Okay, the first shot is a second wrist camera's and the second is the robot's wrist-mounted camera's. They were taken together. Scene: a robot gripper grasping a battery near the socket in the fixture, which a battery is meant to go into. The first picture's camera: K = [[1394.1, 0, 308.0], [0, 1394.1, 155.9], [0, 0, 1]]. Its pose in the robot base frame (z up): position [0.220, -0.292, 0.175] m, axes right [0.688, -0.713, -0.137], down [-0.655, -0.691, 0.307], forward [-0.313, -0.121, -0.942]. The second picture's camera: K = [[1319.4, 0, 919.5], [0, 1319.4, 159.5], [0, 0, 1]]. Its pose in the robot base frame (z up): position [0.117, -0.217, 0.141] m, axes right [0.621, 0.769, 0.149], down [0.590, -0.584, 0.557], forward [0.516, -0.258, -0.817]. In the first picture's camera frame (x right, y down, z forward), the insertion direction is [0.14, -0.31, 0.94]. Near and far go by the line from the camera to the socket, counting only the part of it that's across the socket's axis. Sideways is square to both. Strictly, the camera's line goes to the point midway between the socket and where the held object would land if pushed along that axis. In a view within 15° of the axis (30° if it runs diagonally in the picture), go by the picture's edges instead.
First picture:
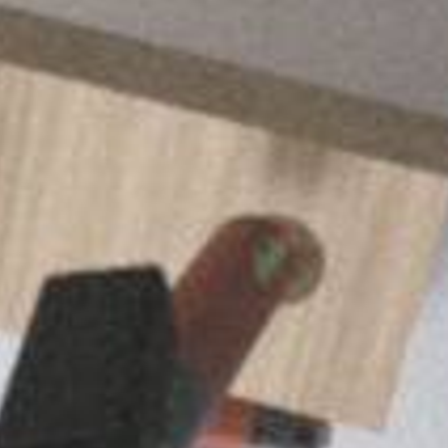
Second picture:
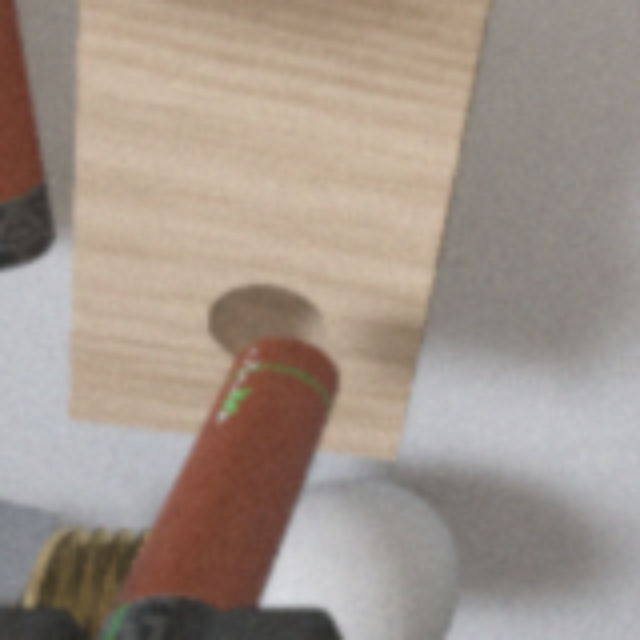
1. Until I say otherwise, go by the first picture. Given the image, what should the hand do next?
Swing the battery's tail end 4.4° right and 2.6° to the near side, pivoting on its tip. Move the battery 2.5 mm right and 3.4 mm to the far side. Then push it straight in.
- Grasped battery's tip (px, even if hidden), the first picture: (254, 256)
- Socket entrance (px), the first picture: (275, 261)
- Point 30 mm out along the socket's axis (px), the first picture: (227, 375)
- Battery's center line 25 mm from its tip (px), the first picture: (186, 355)
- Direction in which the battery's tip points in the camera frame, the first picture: [0.22, -0.31, 0.92]
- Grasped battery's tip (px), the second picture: (287, 376)
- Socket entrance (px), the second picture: (268, 327)
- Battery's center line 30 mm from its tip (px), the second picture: (191, 600)
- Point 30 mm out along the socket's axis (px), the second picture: (182, 548)
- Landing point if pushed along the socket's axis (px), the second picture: (307, 320)
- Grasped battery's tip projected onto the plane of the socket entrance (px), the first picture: (267, 228)

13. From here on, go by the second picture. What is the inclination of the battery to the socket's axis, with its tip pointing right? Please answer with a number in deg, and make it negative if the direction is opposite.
2.5

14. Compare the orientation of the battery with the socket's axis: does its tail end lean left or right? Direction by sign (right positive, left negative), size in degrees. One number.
-2.5
